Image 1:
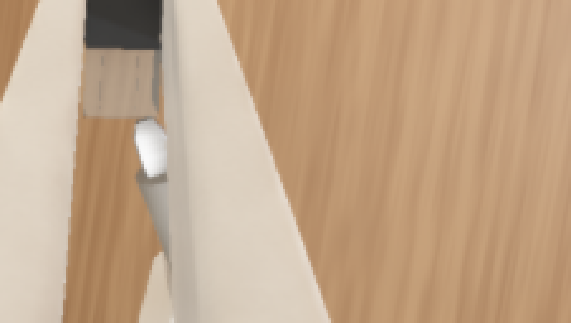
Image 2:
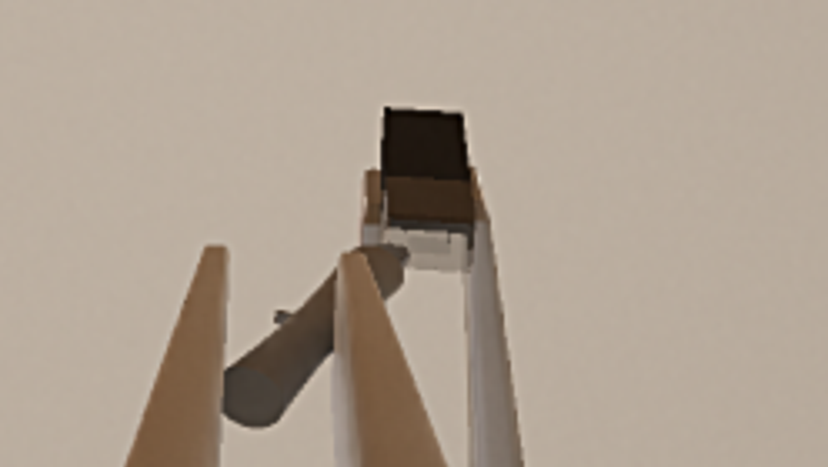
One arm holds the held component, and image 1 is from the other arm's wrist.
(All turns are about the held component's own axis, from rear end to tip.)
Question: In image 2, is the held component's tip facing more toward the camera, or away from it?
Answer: Away

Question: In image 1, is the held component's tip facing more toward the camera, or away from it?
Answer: Toward
